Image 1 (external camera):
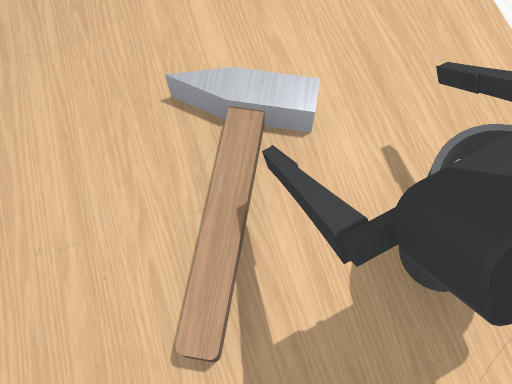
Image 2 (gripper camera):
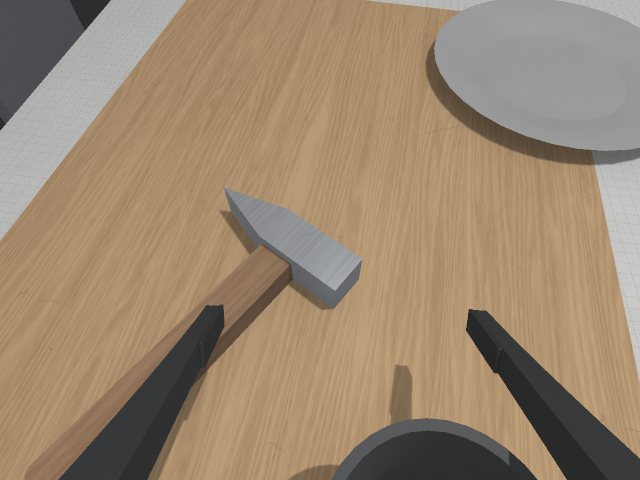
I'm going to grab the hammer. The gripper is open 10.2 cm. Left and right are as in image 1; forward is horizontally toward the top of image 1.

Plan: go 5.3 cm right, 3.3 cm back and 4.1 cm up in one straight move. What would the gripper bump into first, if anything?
Nothing
